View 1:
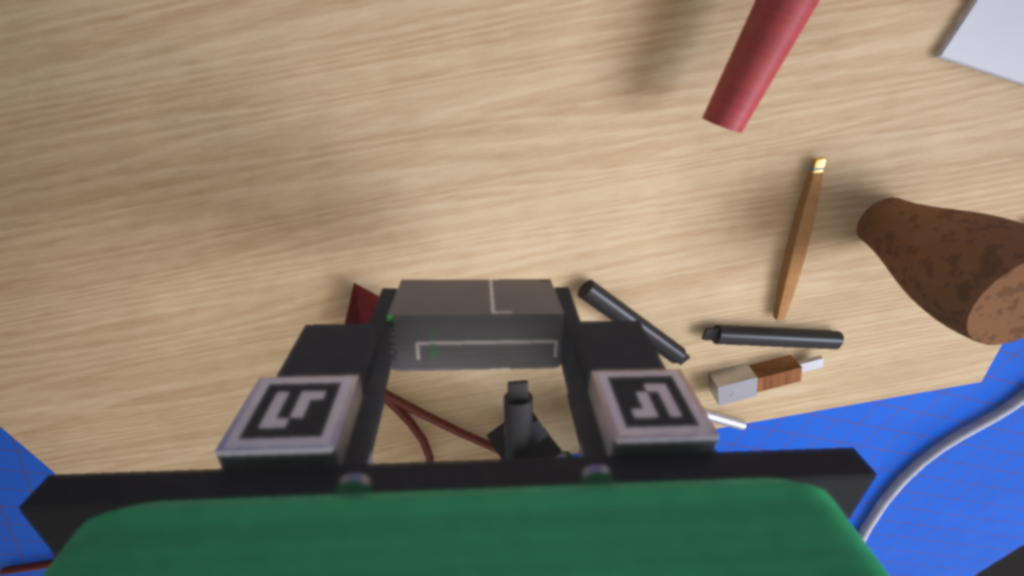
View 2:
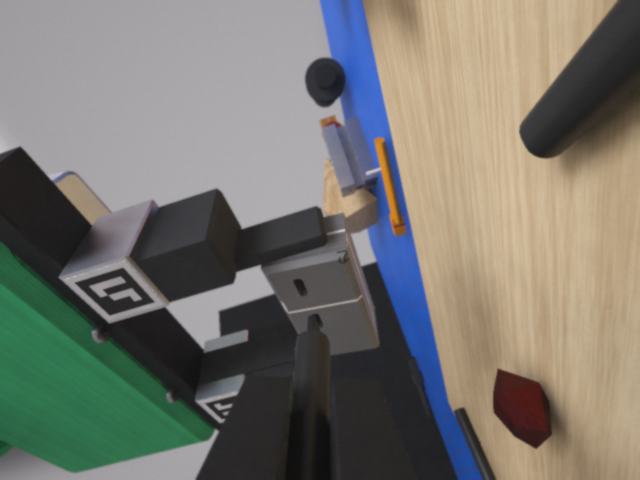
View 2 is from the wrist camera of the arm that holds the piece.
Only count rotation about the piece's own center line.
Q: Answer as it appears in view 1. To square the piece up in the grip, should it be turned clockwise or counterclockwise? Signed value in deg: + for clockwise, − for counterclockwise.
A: -16
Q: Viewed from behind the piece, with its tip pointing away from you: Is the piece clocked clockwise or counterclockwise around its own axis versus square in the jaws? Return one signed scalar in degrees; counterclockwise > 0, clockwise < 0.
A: 16
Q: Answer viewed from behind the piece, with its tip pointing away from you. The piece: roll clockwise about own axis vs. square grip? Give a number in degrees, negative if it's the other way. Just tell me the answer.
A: -16
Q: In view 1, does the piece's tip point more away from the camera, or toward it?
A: Toward
